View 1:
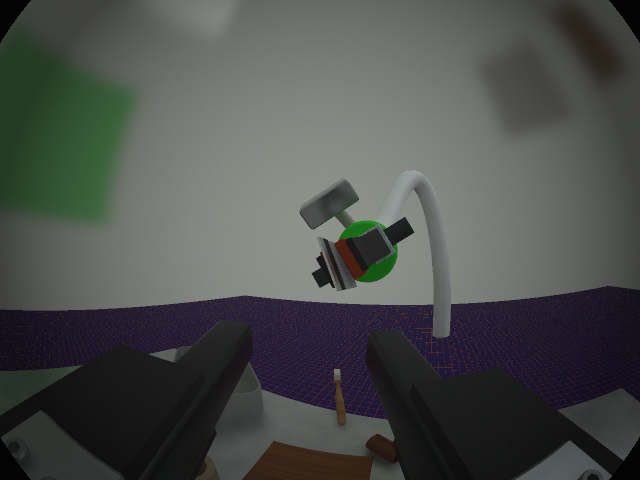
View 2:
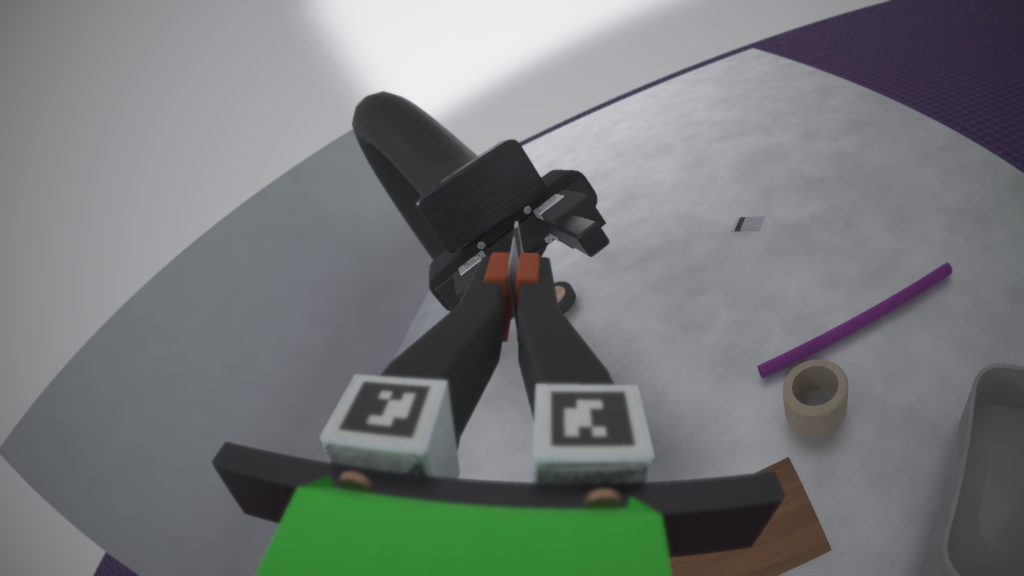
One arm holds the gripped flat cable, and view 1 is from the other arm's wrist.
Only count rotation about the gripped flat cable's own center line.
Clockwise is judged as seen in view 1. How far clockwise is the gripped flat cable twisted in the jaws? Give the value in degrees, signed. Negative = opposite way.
7
